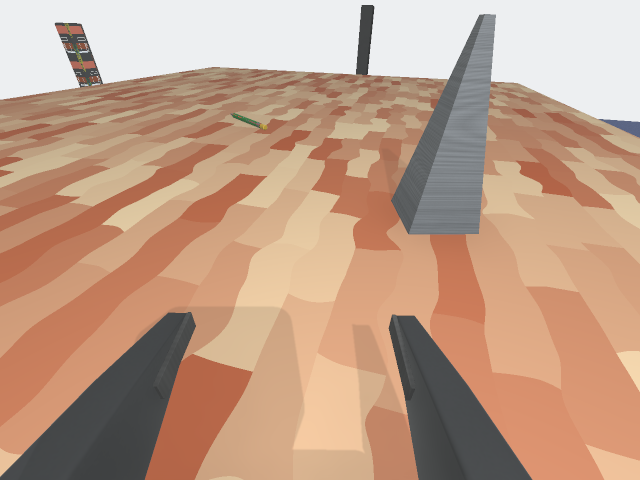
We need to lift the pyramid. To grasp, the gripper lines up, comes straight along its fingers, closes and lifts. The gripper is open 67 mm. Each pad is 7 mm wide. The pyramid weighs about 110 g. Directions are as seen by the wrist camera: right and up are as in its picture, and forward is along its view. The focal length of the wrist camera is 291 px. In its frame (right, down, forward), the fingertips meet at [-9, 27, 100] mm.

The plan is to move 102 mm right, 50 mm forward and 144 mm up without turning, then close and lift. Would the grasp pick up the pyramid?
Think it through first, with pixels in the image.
Open fingertips: [434, 11] and [563, 15]
Their height above the table: 126 mm
Way in: clear.
Between the pads: nothing. They close 5 mm short of it.
Answer: No.

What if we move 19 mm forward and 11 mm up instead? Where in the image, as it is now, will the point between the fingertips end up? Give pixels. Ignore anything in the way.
[296, 280]

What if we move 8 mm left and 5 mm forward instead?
[273, 315]
